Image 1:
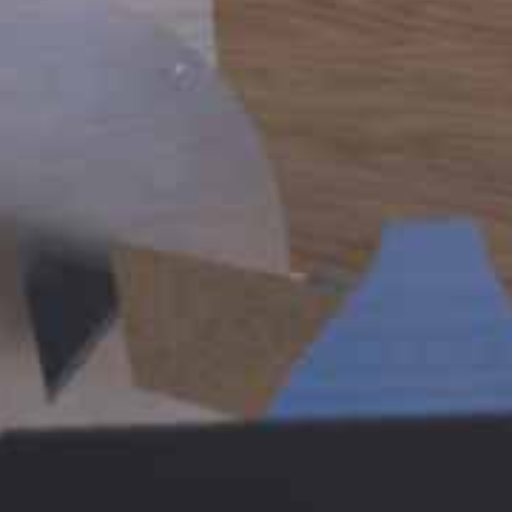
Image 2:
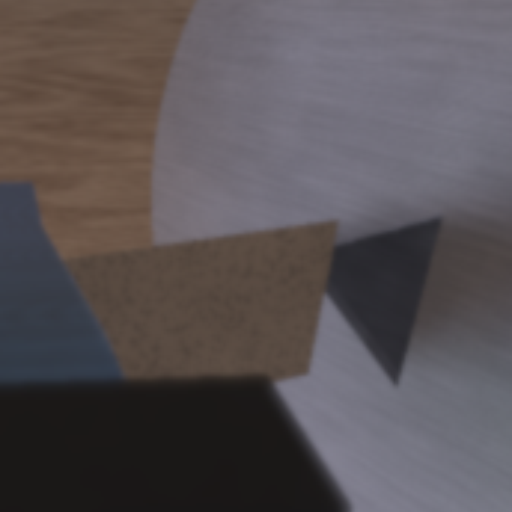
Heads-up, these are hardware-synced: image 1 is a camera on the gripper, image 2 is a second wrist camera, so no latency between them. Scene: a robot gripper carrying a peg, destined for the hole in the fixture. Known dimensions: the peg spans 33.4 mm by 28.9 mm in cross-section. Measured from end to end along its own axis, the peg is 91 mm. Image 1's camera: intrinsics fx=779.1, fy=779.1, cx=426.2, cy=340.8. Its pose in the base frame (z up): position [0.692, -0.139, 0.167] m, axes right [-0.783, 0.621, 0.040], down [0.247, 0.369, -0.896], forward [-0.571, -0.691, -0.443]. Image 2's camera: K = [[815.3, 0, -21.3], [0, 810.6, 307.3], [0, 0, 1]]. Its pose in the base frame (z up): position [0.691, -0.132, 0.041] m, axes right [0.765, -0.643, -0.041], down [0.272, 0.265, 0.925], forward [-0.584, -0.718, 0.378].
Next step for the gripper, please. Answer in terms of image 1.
Move the peg 7 mm toward the bottom of the picture and 8 mm nearer to the camera. Then guide it straight in.
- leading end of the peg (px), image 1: (152, 299)
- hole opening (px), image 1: (75, 312)
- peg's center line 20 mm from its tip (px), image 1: (225, 317)
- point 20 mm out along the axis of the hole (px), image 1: (146, 333)
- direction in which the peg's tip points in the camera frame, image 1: [-0.90, -0.21, 0.39]
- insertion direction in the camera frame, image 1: [-0.89, -0.23, 0.38]
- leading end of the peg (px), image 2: (290, 283)
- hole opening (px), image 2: (374, 286)
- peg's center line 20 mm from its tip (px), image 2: (214, 297)
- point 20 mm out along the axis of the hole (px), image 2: (300, 298)
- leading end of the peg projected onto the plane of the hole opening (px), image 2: (331, 277)
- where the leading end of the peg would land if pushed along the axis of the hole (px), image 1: (113, 289)
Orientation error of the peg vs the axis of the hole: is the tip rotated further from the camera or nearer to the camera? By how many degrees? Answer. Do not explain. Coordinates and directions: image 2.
nearer, 1 degree
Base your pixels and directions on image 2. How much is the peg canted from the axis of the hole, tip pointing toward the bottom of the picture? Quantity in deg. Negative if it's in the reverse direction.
-1
